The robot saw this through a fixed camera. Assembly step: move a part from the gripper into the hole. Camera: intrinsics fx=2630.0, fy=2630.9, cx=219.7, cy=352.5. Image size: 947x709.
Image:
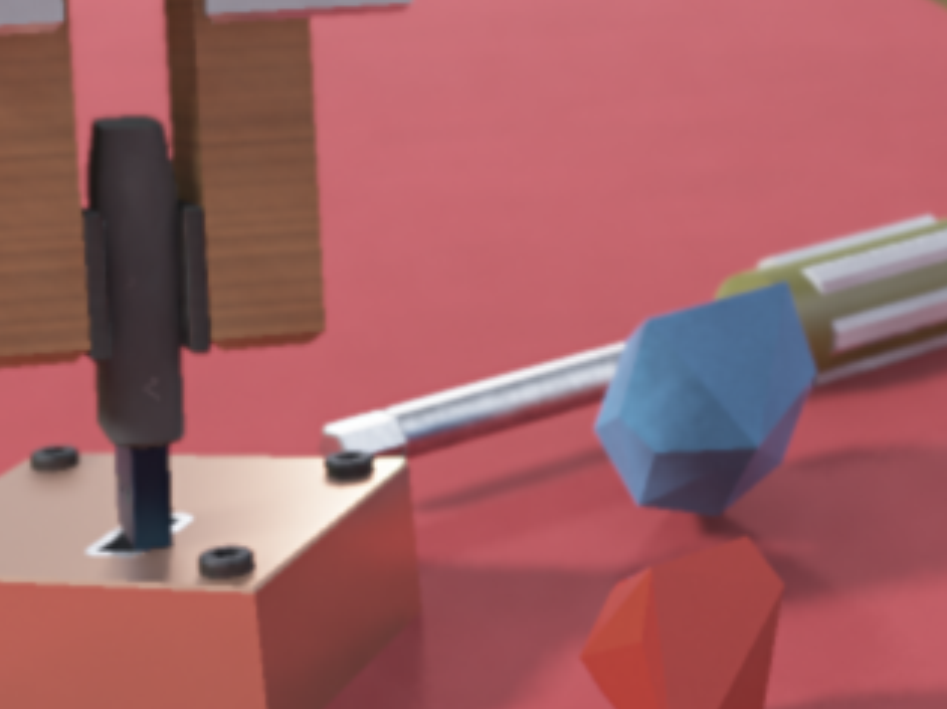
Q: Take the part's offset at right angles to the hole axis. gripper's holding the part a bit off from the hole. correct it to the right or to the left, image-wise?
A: to the left
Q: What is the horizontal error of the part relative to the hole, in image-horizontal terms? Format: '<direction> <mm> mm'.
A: right 0.6 mm
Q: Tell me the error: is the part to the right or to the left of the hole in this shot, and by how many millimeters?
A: To the right, 0.6 millimeters
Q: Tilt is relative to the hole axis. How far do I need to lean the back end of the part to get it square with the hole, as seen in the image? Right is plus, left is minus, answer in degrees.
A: -4°
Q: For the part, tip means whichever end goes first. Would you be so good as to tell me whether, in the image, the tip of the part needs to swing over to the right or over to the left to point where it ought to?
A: It needs to swing 4° over to the right.
